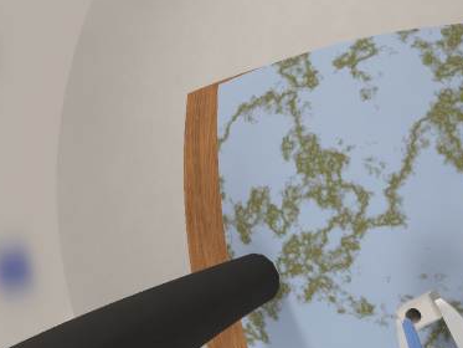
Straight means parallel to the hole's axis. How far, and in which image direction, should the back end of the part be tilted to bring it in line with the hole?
19.4° to the left
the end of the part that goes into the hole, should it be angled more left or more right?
right
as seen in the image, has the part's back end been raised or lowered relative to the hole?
it's been lowered.
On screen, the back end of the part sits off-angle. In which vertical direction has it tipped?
Down
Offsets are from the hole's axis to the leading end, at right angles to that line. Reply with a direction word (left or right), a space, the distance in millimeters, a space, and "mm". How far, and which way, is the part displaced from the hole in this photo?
left 6 mm
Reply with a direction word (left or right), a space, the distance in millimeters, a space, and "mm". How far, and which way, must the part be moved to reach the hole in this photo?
right 6 mm
